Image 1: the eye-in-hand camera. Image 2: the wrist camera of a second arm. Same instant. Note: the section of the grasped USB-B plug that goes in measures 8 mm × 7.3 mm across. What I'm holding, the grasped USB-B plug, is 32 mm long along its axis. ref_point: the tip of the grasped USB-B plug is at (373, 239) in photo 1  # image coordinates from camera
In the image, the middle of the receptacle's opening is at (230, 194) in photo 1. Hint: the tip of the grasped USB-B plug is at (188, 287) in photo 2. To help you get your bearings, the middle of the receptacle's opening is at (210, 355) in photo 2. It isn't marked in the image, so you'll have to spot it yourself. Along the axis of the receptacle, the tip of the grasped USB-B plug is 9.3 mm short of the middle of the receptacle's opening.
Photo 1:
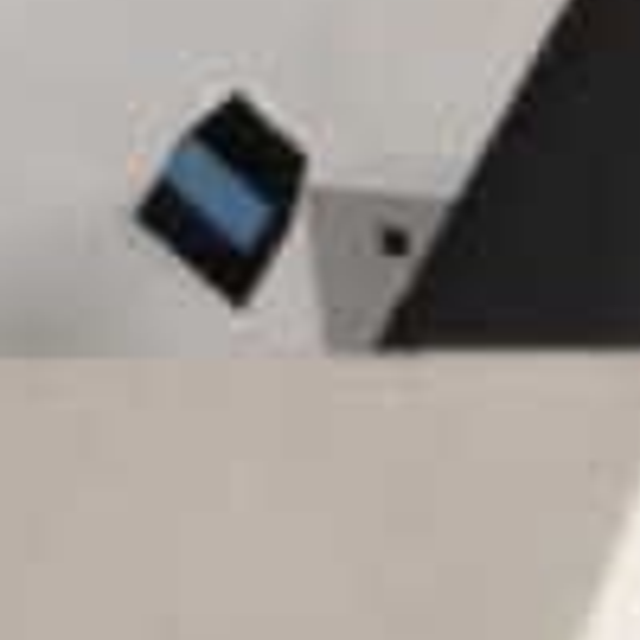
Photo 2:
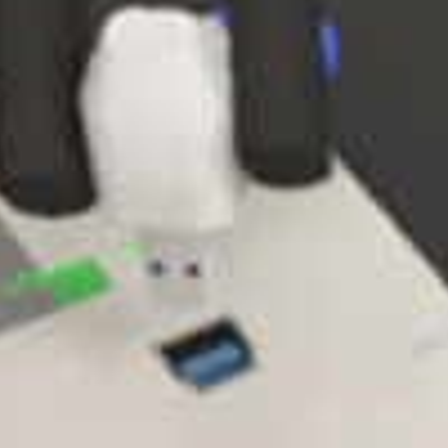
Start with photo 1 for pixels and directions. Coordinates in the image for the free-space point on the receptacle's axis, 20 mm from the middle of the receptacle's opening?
(552, 214)
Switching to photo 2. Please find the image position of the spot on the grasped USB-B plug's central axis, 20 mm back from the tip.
(165, 132)
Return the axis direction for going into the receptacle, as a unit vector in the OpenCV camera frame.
[-0.05, 0.64, 0.76]
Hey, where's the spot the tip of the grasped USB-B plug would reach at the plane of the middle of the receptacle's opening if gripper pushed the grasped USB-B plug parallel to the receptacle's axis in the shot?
(196, 350)
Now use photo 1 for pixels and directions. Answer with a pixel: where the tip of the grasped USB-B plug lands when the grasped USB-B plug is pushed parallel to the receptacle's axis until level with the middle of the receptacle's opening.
(226, 229)
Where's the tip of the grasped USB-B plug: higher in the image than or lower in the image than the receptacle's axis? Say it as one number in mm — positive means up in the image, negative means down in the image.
-1.6
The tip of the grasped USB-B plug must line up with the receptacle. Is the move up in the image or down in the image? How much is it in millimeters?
up, 1.6 mm
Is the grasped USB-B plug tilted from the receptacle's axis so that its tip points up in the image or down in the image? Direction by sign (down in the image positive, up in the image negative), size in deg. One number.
-2
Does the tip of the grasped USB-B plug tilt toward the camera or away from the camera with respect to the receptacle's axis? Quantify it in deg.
away, 1 deg
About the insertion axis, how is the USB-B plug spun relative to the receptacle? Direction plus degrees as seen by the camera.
CW 37°
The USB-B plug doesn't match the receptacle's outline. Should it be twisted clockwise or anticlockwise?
anticlockwise
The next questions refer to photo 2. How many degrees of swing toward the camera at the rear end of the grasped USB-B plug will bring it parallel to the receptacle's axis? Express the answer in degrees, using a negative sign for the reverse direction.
2
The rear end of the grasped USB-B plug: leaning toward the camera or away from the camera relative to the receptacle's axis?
away
